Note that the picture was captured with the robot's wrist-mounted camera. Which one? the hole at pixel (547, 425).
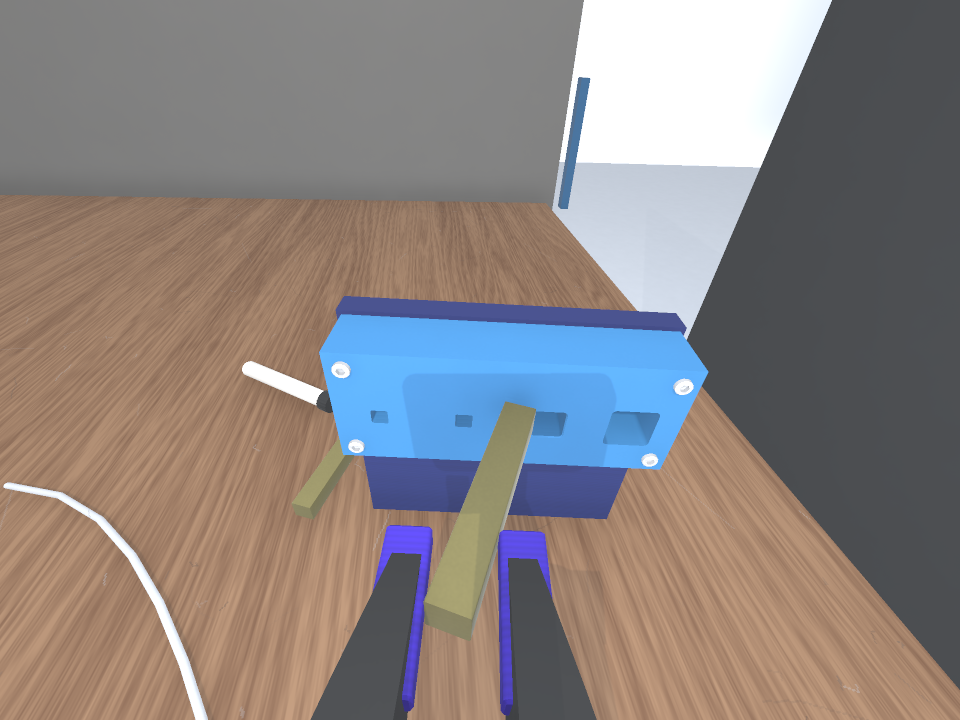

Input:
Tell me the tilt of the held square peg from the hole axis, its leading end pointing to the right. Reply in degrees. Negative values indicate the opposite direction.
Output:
16

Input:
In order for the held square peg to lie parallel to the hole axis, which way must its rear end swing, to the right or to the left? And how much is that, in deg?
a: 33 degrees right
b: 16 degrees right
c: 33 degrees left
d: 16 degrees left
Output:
b

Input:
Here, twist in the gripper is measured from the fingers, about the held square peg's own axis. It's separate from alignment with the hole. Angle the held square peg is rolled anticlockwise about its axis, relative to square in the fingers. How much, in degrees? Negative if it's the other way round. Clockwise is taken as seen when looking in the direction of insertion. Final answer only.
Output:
0

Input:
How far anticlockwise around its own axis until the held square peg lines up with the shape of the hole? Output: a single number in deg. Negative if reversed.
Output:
0

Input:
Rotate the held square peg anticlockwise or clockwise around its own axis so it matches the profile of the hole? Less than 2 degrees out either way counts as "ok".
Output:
ok

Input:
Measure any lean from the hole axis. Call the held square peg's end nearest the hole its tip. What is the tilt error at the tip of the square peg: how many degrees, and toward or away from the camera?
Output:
5° away from the camera

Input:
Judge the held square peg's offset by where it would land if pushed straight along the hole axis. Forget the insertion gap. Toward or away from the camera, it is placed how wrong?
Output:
Too much toward the camera

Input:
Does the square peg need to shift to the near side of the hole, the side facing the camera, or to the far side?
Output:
far

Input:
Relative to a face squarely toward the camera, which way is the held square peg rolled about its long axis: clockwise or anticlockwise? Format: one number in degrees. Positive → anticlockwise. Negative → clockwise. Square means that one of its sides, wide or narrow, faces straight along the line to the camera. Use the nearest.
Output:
8

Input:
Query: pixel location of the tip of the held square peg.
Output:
(518, 416)

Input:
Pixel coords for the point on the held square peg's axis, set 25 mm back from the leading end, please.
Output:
(496, 481)

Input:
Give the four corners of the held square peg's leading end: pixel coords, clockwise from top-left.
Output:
(504, 401), (536, 408), (532, 432), (502, 424)

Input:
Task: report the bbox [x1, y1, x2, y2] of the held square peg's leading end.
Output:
[502, 401, 536, 432]

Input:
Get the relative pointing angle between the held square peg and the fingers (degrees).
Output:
17

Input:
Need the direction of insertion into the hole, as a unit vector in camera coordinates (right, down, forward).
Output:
[0.02, -0.60, 0.80]

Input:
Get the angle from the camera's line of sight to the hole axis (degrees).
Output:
46

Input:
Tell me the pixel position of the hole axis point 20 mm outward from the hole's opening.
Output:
(555, 477)

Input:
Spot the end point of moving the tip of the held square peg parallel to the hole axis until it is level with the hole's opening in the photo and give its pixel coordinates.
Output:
(518, 407)
